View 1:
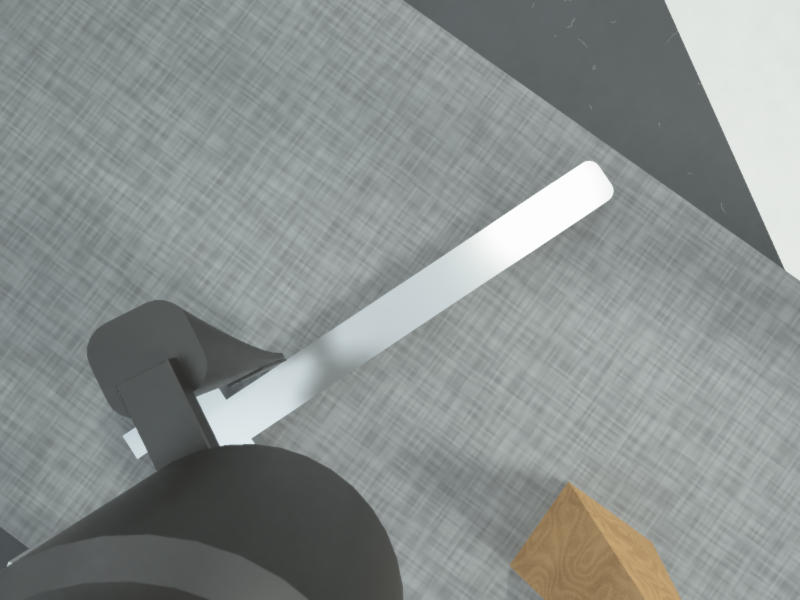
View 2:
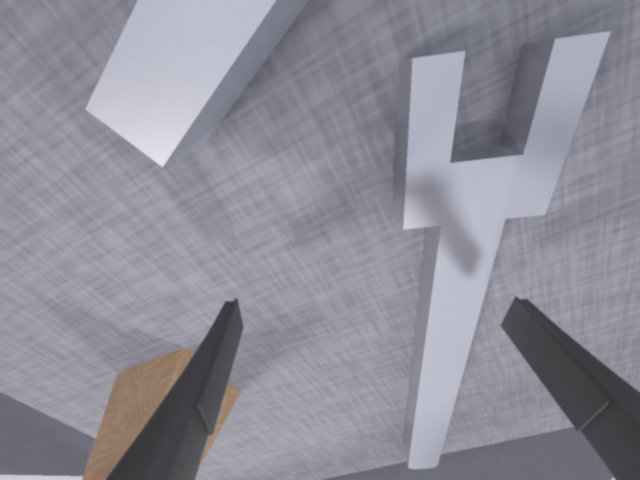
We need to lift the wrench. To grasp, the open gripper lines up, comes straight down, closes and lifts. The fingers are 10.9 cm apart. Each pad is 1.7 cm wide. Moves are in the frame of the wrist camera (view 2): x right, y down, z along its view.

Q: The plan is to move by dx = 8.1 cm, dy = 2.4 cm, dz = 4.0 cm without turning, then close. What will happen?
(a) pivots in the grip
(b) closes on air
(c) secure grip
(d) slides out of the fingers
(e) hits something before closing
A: c

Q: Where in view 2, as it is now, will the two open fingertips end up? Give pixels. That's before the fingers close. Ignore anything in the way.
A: (406, 335) and (600, 334)

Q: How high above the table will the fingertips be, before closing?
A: 0.9 cm

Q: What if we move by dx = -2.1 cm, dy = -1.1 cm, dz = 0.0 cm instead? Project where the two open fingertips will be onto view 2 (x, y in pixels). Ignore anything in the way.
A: (189, 285) and (456, 284)

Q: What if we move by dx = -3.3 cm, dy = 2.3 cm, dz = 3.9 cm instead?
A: (202, 334) and (399, 333)

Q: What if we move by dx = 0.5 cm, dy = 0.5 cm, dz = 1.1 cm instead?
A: (258, 318) and (500, 316)
